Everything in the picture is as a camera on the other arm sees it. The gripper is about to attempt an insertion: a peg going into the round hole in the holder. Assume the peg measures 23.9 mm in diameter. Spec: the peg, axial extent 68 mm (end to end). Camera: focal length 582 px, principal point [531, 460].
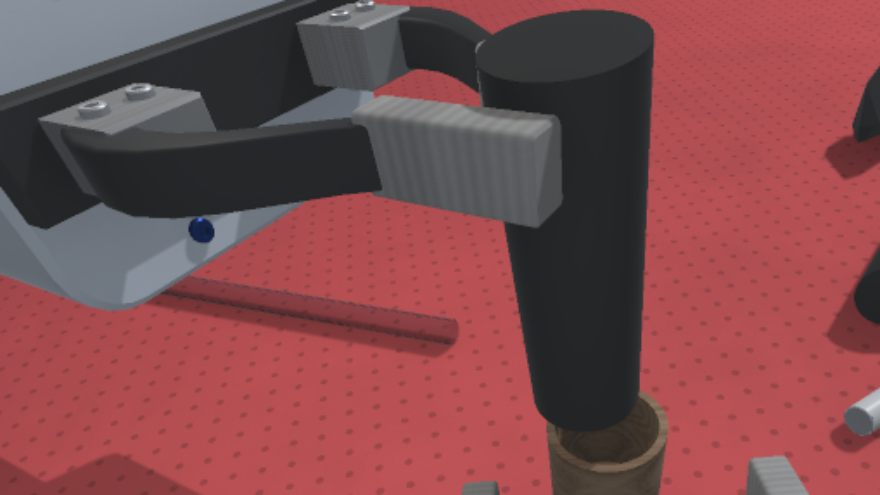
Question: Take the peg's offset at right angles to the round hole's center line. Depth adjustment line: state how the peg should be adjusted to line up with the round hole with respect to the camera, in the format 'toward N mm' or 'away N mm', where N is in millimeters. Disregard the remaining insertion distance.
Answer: toward 2 mm
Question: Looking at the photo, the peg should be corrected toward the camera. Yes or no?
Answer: Yes
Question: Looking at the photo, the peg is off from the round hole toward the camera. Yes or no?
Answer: No
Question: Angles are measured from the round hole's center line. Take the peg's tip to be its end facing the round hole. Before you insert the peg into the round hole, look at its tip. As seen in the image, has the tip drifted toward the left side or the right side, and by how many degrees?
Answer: The right side, 2 degrees
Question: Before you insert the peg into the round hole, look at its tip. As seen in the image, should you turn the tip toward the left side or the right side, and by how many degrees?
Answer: The left side, 2 degrees
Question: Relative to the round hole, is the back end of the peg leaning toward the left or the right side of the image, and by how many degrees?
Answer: Toward the left side, 2 degrees
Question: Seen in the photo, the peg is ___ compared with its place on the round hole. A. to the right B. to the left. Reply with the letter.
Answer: B
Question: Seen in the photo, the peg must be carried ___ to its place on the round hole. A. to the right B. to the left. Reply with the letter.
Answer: A
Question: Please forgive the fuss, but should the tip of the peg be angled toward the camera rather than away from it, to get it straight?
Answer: Yes
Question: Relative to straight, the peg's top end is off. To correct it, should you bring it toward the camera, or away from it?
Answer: away
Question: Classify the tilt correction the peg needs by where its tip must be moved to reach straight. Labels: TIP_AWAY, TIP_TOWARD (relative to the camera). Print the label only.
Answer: TIP_TOWARD
